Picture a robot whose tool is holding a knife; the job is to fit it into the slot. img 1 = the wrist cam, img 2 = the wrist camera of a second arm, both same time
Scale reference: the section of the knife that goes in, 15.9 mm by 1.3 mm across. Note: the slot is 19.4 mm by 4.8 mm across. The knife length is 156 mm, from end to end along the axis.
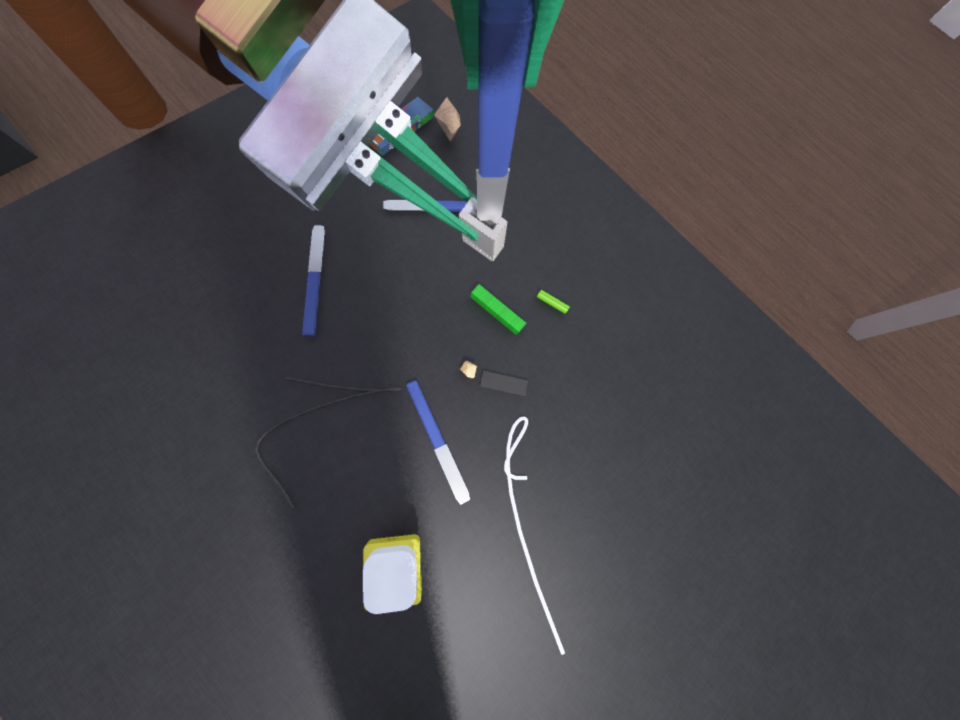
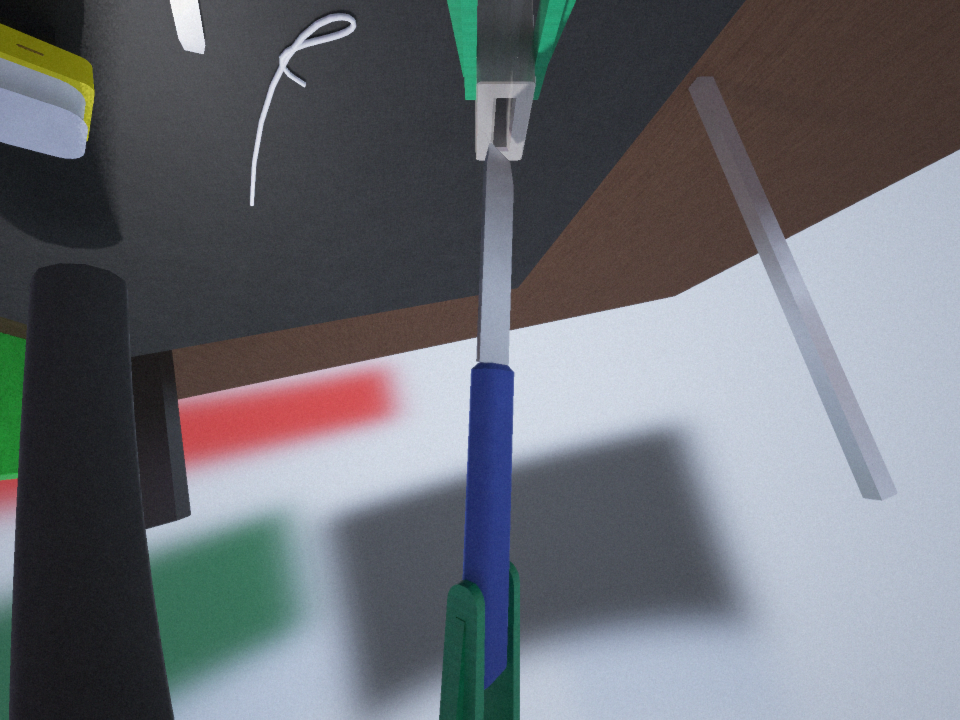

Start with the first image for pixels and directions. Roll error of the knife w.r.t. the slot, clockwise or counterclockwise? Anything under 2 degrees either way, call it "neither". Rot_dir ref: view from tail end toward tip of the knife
counterclockwise

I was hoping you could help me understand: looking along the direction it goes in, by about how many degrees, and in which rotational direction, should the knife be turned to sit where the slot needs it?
37° clockwise

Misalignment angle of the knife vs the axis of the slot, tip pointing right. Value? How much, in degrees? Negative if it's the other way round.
-1

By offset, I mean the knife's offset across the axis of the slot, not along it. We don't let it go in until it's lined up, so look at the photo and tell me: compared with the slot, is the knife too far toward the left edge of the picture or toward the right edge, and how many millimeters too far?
Toward the right edge, 4 mm

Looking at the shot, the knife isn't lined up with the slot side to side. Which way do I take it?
Left

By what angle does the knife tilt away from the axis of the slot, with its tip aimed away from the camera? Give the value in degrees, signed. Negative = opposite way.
3

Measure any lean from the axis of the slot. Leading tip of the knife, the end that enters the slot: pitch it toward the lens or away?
Toward the lens

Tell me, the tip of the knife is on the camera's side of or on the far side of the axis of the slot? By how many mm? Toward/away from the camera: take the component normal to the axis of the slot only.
3 mm to the camera's side

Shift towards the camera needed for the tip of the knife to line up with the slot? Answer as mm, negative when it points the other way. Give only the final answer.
-3
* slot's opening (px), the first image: (483, 218)
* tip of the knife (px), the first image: (488, 219)
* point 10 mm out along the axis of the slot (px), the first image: (482, 211)
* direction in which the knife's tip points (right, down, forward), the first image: [0.02, -0.02, 1.00]
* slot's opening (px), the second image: (501, 127)
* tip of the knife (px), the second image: (500, 153)
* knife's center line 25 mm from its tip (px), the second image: (497, 226)
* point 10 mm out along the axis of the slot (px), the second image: (502, 155)
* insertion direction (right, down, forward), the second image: [0.00, -0.99, 0.16]
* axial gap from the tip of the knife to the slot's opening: 5 mm
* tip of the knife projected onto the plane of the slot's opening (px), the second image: (500, 139)
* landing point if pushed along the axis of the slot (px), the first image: (488, 222)

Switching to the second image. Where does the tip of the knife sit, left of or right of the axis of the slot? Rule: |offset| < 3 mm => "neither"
neither

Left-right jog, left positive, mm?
-1 mm

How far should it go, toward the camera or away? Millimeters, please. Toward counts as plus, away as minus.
+5 mm

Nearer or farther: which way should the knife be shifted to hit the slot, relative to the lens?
Nearer

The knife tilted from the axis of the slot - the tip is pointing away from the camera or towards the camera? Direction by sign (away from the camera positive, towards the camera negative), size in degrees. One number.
-3

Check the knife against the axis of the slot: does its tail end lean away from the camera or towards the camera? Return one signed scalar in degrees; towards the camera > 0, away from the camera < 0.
-3
